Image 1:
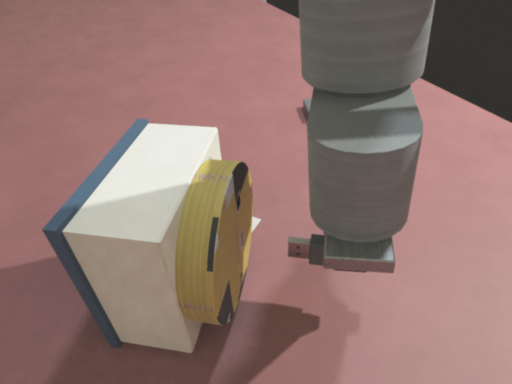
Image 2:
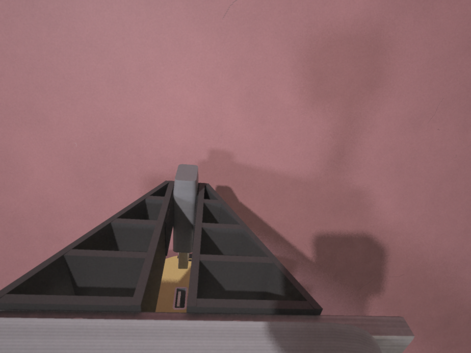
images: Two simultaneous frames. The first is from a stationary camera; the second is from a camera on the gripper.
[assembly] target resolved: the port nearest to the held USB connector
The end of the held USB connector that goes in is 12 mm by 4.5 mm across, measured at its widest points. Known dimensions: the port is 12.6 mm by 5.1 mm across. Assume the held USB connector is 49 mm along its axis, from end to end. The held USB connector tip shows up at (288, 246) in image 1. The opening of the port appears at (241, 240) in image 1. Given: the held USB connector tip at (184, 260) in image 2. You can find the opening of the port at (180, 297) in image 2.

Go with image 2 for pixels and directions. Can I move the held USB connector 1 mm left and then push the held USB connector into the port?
Yes. It's already straight, so go ahead.
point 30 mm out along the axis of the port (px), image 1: (294, 245)
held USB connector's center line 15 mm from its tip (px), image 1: (315, 249)
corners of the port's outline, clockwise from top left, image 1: (242, 229), (243, 244), (241, 250), (240, 235)
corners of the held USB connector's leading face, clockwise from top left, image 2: (180, 251), (189, 251), (187, 269), (178, 269)
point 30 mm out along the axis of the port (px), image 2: (181, 255)
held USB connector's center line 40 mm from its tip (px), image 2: (186, 190)
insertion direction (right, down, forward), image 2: [-0.11, 0.89, 0.45]
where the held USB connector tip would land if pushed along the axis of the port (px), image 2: (182, 297)
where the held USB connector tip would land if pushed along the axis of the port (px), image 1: (241, 241)

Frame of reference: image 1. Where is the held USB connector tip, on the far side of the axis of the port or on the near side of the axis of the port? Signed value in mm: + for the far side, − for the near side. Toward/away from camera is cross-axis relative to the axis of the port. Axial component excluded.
-1

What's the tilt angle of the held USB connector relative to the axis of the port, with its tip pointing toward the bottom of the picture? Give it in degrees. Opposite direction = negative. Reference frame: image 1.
0
